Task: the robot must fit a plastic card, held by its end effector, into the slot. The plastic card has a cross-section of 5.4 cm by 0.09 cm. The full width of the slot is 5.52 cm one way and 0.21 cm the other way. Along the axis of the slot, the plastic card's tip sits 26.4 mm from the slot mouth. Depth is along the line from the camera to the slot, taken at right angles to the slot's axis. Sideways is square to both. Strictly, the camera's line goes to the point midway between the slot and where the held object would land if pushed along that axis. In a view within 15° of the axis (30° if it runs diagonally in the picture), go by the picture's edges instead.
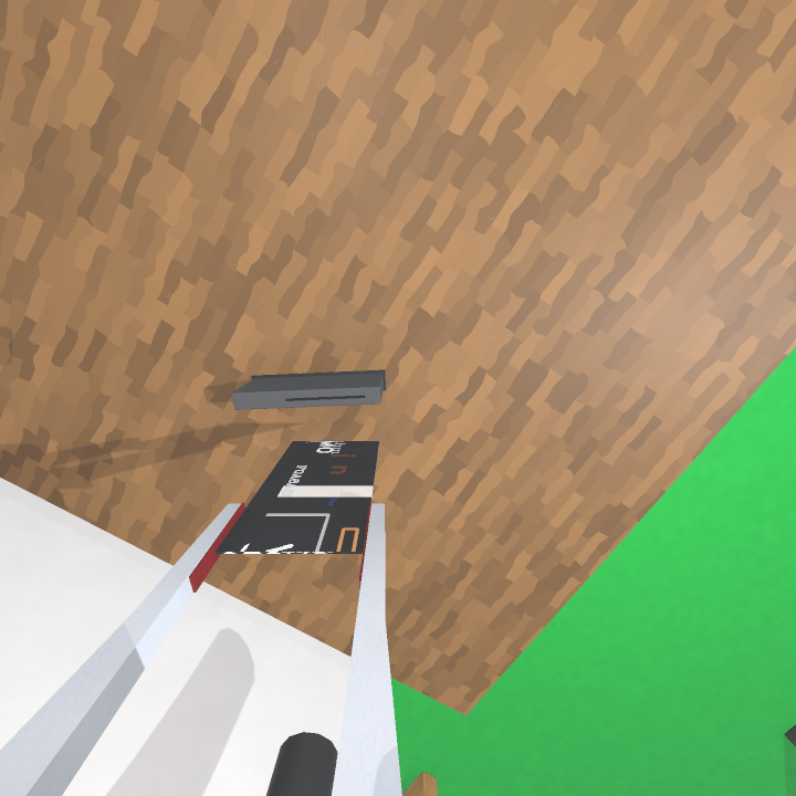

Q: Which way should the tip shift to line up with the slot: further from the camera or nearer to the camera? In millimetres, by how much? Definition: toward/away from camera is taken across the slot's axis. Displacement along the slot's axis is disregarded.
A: nearer, 11.2 mm
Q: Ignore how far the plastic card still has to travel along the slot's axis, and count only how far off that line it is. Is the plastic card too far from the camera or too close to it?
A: Too far from the camera, by 11.2 mm.
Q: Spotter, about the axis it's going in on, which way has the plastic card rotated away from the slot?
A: Clockwise
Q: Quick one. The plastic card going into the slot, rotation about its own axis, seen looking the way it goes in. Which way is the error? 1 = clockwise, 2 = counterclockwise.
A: 1
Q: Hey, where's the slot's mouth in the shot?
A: [324, 398]
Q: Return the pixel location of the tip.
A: [336, 441]
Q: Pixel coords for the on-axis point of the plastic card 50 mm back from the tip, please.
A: [315, 491]
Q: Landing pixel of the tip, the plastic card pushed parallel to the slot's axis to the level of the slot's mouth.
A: [343, 424]
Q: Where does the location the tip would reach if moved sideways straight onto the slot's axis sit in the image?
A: [314, 413]
